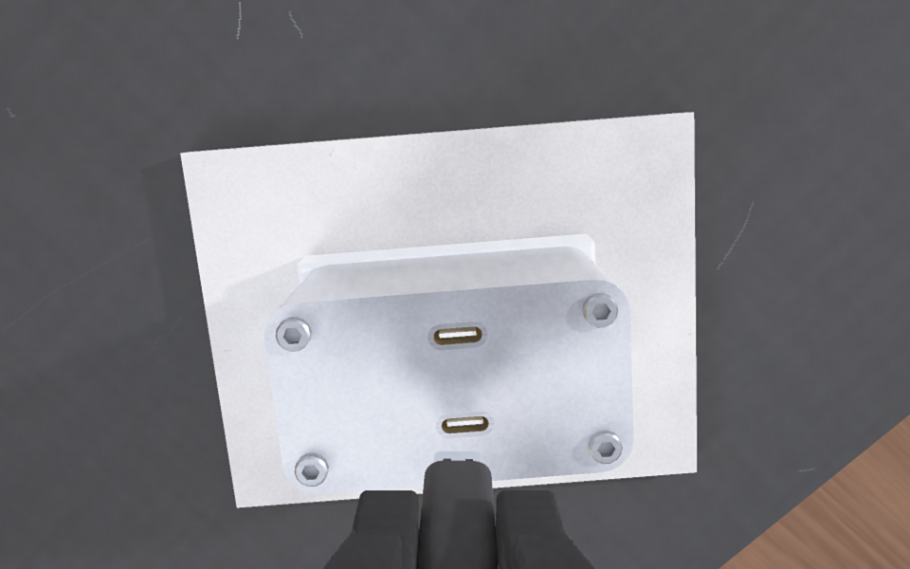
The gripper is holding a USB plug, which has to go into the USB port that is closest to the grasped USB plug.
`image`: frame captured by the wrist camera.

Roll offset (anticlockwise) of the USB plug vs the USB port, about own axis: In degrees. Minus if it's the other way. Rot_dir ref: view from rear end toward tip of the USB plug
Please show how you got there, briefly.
Across its tip, its midline runs from (434,457) to (482,457)
Matched to the USB port, that would run from (434,458) to (482,455)
So it's rolled about 5° clockwise
Answer: -5
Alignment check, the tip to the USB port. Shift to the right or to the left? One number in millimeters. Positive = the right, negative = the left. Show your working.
Tip at (458,457), USB port at (465,424)
Gap along the axis ≈ 11.6 mm
Pushed straight in, it lands at (457,429)
Its miss has a component of 7.6 px to the left
Scale that way ≈ 5.4 px/mm
Offset = 7.6 / 5.4 = 1.4 mm
Answer: +1.4
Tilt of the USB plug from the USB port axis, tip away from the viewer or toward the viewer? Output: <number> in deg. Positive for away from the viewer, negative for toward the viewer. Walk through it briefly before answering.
Tip at (458,457)
20 mm back along its center line: (457,525)
If it were straight, that would be at (459,519)
The difference has a component of 5.9 px away from the viewer
At about 6.29 px/mm, that's 5.9 / 6.29 = 0.9 mm
Its rear end leans asin(0.9 / 20) = 3° that way, so its tip points toward the viewer
Answer: -3
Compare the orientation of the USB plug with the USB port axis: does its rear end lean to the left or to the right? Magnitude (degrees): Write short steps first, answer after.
Tip at (458,457)
20 mm back along its center line: (457,525)
If it were straight, that would be at (459,519)
The difference has a component of 1.9 px to the left
At about 6.95 px/mm, that's 1.9 / 6.95 = 0.3 mm
Its rear end leans asin(0.3 / 20) = 1° that way, so its tip points to the right
Answer: Left, 1 degree
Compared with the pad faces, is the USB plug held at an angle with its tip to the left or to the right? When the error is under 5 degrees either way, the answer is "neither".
neither
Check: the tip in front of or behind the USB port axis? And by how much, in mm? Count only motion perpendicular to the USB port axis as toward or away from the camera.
Behind, 0.8 mm
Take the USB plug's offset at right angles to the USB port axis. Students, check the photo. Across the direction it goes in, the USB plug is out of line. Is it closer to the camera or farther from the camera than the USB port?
Farther
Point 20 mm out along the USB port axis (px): (467,475)
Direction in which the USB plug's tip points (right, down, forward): [0.00, -0.27, 0.96]
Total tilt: 3 degrees
